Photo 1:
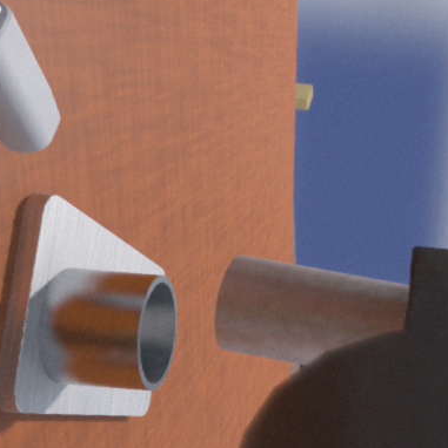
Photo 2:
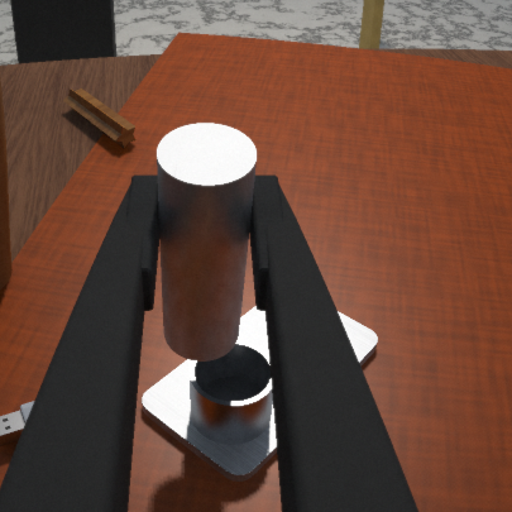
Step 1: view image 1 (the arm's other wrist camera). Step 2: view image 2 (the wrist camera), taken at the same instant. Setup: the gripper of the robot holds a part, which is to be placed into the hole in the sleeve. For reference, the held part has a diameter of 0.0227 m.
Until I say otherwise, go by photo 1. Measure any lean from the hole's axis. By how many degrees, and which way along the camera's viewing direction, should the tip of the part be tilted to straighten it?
6° toward the camera

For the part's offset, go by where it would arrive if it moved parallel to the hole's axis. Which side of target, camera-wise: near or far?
Near.

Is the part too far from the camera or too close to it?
Too close to the camera, by 5.0 mm.

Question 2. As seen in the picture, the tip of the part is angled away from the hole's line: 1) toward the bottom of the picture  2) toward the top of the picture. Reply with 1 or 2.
2

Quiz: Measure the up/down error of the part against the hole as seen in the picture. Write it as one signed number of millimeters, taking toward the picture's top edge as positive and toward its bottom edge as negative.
+8.7 mm

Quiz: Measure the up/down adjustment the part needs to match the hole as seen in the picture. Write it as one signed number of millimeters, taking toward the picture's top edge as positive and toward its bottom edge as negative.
-8.7 mm

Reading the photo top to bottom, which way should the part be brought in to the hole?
Toward the bottom
